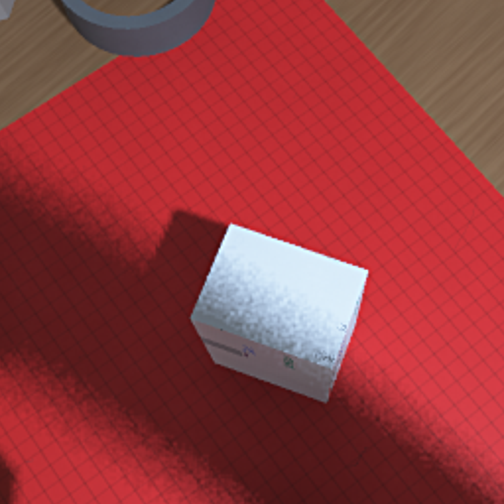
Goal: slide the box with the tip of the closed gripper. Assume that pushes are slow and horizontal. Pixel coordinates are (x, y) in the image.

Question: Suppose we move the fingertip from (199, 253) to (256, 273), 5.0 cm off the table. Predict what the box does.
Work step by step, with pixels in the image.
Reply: In the image, it goes mostly right.
The center of mass is at (283, 321). Projected to the push's height, it's at (282, 316).
The push's line passes above the center of mass.
Pushing right, above the center of mass, turns it clockwise.
Answer: It slides, and turns clockwise by about 15° (seen from above).
